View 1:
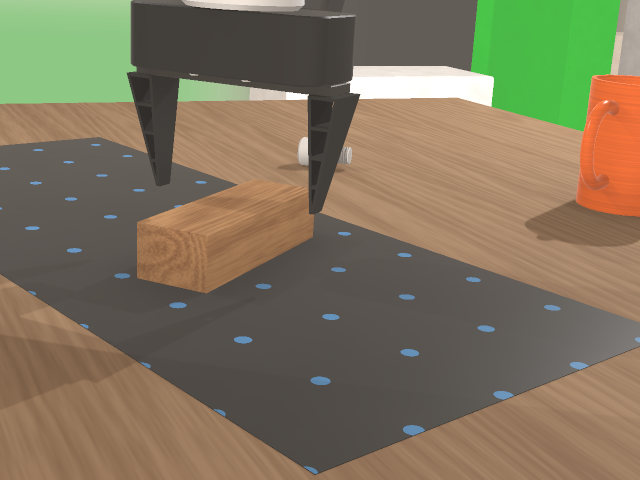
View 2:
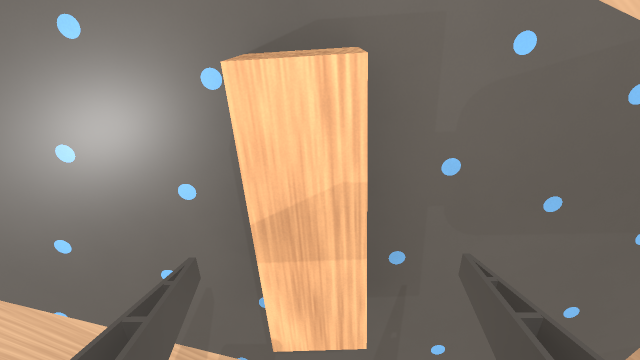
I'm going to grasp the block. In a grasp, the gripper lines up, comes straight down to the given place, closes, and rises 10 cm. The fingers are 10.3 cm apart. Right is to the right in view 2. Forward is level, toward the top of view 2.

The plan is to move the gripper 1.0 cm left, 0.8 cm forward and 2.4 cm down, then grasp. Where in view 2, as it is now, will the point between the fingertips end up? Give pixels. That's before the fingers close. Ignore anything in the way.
[306, 215]

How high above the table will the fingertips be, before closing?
1.5 cm

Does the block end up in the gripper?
Yes

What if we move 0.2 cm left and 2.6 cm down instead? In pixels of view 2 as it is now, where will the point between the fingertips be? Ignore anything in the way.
[324, 229]

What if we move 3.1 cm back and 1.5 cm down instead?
[327, 295]

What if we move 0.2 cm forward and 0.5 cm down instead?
[328, 253]
